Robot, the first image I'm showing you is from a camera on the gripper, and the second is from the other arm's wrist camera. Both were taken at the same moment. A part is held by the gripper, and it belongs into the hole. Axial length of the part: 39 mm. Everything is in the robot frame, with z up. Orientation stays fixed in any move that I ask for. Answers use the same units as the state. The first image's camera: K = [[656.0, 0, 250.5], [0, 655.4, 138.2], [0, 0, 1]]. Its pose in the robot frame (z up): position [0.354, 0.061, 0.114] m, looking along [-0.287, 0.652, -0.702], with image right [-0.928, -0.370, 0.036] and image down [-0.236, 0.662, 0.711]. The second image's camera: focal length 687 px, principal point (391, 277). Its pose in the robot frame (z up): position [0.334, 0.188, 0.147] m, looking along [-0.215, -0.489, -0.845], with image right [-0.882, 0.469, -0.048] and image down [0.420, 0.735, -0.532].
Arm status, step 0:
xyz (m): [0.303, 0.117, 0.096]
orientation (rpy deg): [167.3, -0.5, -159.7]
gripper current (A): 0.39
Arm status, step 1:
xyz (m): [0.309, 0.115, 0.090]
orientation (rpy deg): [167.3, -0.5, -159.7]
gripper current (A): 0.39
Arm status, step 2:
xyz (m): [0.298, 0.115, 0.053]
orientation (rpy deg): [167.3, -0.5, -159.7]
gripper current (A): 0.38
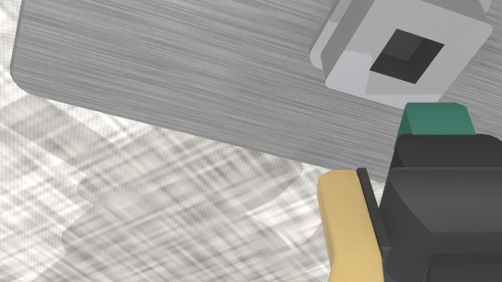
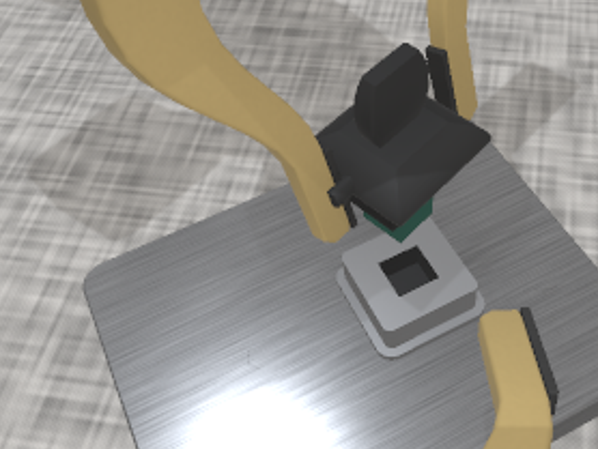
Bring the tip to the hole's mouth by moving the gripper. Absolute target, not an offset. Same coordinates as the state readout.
[0.297, 0.116, 0.036]
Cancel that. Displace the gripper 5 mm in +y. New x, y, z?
[0.298, 0.120, 0.053]
